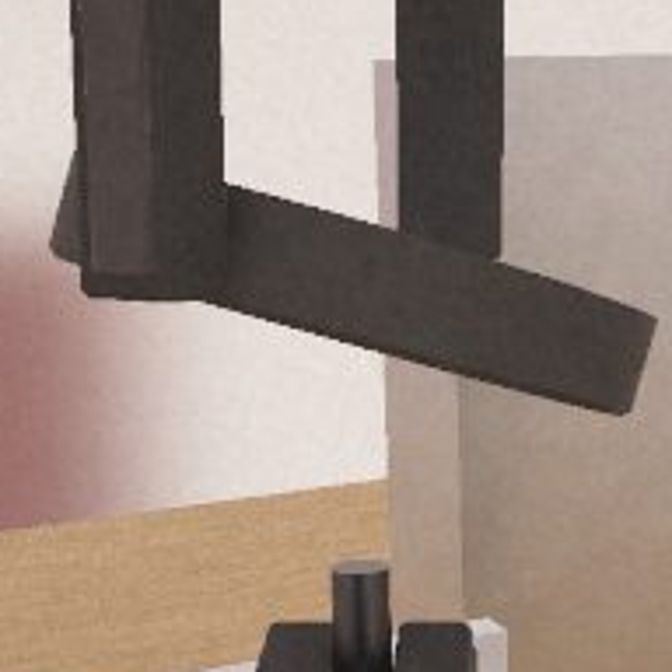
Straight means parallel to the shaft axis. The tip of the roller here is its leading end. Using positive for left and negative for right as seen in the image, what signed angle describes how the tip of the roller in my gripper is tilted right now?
18°
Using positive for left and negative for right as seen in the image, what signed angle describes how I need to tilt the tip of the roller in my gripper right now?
-18°
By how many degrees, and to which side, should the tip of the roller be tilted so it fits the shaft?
18° to the right
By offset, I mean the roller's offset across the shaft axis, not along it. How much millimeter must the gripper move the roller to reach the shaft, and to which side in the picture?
0.6 mm to the right
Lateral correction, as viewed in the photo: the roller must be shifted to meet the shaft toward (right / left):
Right
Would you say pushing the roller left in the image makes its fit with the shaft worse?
Yes
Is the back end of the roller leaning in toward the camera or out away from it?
away
